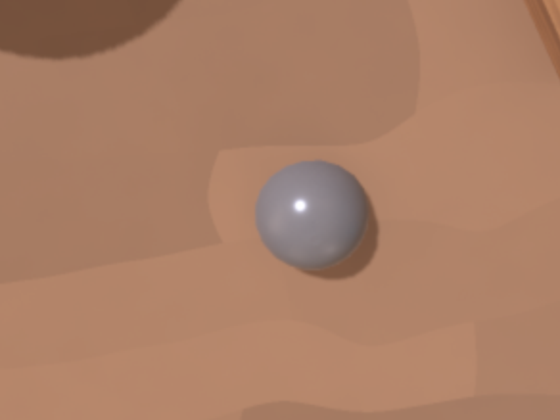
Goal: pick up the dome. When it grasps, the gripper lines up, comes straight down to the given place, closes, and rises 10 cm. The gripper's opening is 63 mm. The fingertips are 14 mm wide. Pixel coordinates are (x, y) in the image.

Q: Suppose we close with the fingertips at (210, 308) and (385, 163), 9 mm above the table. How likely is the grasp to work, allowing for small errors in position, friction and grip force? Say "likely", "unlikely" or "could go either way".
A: could go either way
